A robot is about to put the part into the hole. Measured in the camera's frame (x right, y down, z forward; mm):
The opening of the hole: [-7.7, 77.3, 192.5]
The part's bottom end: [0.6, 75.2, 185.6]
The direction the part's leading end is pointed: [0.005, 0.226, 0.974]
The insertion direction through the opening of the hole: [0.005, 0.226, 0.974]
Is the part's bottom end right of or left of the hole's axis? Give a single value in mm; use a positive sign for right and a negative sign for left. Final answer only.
8.3

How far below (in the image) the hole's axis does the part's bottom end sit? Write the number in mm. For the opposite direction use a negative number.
-0.5

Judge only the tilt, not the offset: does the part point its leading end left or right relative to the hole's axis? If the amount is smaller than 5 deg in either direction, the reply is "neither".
neither
